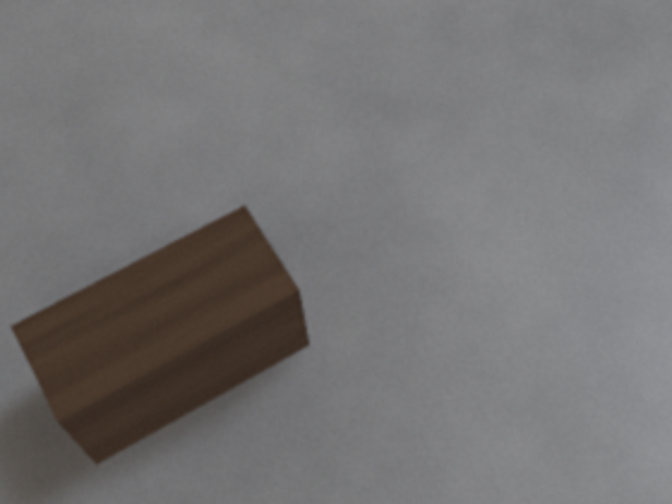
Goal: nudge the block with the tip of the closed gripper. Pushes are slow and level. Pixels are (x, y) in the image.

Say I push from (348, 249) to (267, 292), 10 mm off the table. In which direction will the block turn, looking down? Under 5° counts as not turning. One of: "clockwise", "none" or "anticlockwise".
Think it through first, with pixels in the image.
In the image, it goes mostly left.
The center of mass is at (170, 336). Projected to the push's height, it's at (173, 344).
The push's line passes through the center of mass.
Pushing left, through the center of mass, slides it with almost no turn.
Answer: none
